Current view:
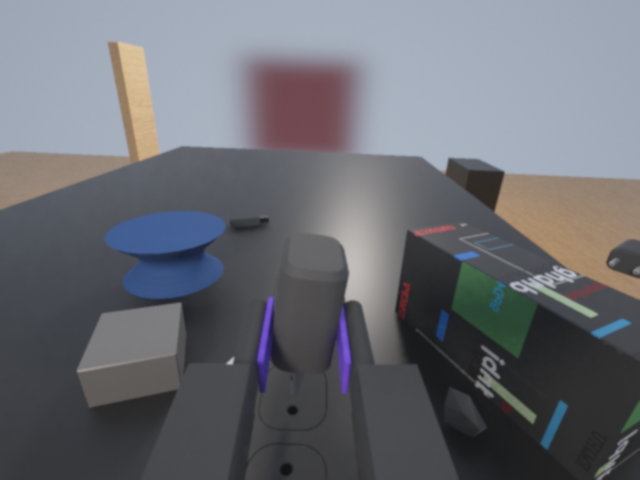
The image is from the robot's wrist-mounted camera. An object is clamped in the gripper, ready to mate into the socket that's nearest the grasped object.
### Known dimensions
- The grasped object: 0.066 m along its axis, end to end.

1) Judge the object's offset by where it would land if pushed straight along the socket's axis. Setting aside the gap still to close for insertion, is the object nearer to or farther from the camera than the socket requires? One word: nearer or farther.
nearer
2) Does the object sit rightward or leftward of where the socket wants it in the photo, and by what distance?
Rightward, 0.9 mm
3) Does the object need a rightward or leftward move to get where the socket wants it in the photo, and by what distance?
Leftward, 0.9 mm
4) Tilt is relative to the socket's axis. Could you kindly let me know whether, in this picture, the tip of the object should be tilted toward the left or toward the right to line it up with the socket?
The tip should be tilted toward the right.
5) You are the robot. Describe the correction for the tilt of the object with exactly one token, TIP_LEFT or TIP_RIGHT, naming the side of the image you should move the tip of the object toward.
TIP_RIGHT
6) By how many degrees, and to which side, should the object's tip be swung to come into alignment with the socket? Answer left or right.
6.1 degrees, right
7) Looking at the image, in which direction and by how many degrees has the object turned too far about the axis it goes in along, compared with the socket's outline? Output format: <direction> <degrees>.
counterclockwise 2.5
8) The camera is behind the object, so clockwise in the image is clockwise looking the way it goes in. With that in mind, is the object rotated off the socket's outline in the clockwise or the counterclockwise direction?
It's rotated off in the counterclockwise direction.
